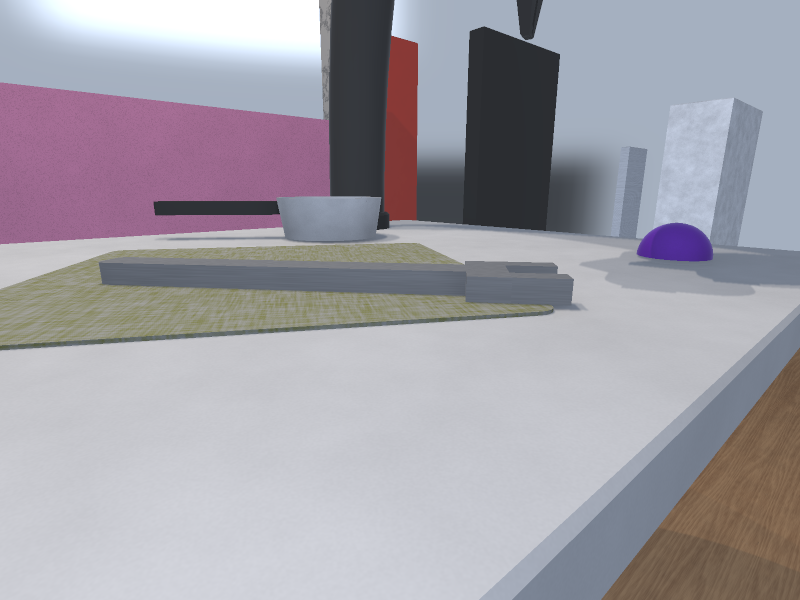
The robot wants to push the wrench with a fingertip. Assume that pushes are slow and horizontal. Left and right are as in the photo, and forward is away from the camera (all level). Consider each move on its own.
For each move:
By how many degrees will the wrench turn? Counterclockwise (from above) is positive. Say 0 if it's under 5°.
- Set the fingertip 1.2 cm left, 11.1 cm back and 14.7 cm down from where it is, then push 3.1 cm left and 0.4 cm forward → 0
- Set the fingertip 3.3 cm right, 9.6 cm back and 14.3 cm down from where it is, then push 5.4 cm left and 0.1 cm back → 0
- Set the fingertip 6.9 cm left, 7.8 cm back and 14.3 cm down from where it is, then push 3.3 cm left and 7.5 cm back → -29
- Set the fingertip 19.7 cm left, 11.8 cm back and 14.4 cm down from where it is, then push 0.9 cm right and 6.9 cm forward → -22
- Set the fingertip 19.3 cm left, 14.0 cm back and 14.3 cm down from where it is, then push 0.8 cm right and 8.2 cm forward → -19
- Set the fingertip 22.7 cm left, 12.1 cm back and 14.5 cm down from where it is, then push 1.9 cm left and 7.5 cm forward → -16
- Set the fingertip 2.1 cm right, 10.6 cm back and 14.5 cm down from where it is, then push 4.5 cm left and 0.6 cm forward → 0
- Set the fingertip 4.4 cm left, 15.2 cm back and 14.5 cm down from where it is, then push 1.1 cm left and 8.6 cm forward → 27
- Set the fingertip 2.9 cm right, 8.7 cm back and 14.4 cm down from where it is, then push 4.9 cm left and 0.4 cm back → 0
